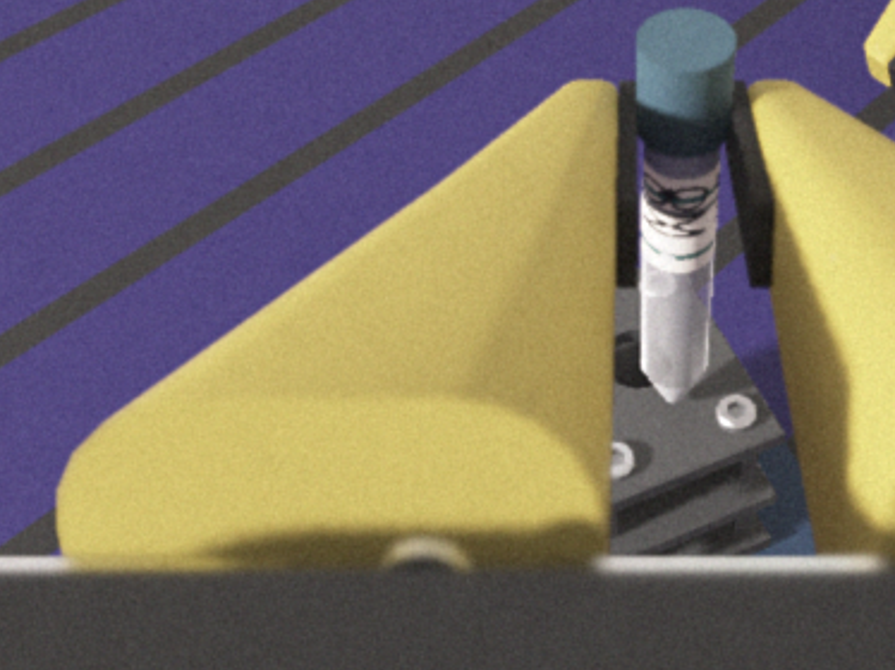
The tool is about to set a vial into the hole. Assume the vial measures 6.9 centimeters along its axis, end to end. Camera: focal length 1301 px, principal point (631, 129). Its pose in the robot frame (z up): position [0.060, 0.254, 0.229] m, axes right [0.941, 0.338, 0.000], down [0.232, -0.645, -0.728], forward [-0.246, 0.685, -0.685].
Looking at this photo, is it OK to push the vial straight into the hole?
Not yet. Shift the vial 6 mm to the left and 8 mm away from the viewer. Then guide it straight in.
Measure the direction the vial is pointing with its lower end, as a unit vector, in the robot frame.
[0.00, 0.00, -1.00]
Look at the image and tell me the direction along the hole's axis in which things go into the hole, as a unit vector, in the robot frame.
[0.00, 0.00, -1.00]
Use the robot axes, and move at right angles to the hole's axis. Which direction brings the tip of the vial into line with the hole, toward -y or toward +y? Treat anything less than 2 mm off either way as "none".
+y
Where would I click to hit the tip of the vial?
(673, 396)
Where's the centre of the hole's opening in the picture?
(637, 358)
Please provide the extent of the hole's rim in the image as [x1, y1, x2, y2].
[601, 329, 673, 388]
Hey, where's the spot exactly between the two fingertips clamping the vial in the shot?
(681, 115)
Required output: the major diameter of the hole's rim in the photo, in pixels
72 px
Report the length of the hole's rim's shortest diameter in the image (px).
58 px
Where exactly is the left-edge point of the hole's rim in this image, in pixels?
(601, 357)
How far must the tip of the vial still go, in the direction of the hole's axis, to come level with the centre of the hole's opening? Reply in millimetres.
2 mm
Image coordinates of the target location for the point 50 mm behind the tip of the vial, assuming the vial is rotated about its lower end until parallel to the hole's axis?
(681, 160)
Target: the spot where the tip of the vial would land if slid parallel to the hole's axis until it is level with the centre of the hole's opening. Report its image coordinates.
(672, 404)
